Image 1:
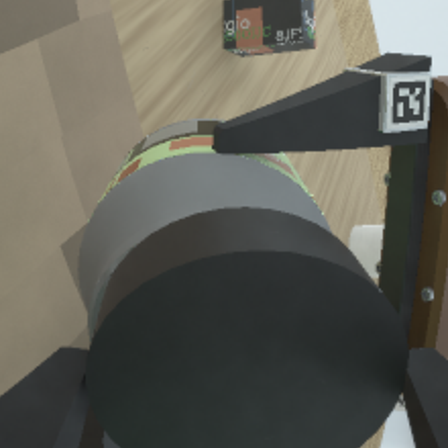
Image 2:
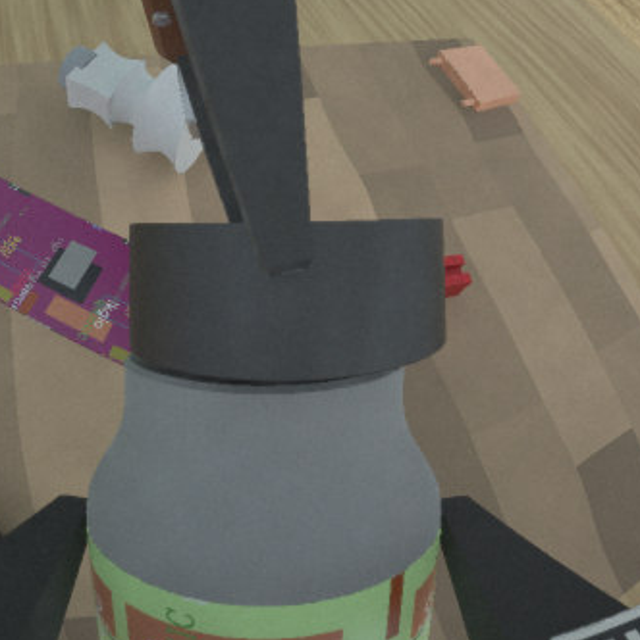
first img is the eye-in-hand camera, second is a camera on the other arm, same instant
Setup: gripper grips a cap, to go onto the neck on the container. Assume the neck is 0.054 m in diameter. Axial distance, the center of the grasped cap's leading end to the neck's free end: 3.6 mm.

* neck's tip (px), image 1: (211, 335)
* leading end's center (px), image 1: (239, 327)
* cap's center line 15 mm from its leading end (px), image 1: (247, 365)
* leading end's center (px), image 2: (287, 343)
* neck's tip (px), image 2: (263, 356)
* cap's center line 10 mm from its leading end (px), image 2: (286, 291)
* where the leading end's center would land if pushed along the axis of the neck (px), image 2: (287, 361)
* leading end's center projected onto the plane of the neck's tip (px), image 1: (238, 319)

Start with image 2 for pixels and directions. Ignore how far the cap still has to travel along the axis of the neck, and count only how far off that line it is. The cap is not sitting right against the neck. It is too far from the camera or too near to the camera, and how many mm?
Too near to the camera, by 5.6 mm.

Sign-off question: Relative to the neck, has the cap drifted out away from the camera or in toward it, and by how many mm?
In toward the camera, 5.6 mm

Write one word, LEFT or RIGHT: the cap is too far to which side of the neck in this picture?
RIGHT

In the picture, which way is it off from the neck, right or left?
right

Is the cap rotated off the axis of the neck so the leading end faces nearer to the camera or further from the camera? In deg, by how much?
further, 2°
